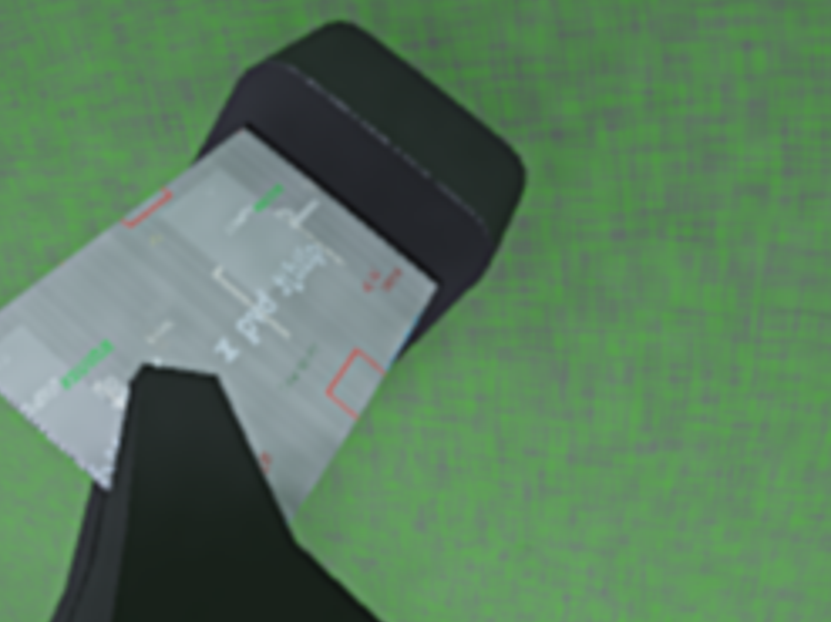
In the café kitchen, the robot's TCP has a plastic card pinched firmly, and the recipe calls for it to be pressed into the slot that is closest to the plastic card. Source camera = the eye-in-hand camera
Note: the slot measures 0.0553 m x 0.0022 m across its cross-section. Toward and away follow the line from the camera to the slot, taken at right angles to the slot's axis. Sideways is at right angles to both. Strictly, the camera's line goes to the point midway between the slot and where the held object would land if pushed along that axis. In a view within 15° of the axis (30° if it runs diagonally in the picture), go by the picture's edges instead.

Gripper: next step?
It's lined up and straight, so push it straight in.

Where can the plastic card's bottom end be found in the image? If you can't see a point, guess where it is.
x=339, y=206

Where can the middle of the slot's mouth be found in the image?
x=342, y=203

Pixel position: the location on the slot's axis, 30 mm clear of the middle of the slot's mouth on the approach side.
x=280, y=270

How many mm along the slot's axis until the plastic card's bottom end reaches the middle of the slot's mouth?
2 mm

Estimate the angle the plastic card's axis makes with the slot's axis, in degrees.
1 degree
